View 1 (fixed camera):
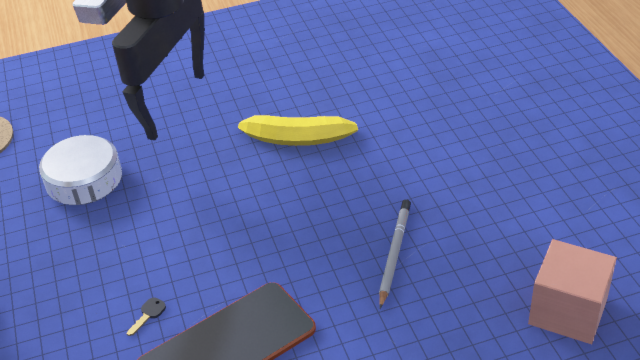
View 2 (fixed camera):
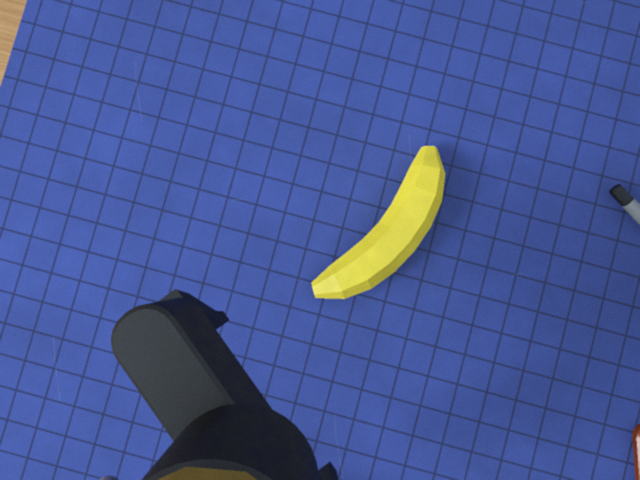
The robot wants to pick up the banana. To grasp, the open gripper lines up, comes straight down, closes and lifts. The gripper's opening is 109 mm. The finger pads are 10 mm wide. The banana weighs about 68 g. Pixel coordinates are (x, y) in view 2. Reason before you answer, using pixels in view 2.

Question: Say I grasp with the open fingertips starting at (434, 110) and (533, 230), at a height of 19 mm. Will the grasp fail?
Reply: Way in: clear.
Between the pads: nothing. They close 18 mm to the side of it.
Answer: Yes.
